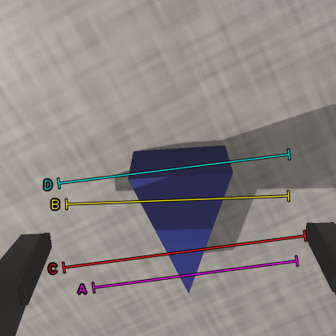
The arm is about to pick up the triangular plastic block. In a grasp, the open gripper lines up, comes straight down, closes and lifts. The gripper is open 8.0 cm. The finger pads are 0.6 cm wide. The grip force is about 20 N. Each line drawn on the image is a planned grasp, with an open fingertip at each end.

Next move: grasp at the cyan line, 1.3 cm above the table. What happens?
It's held firmly, and lifts cleanly.
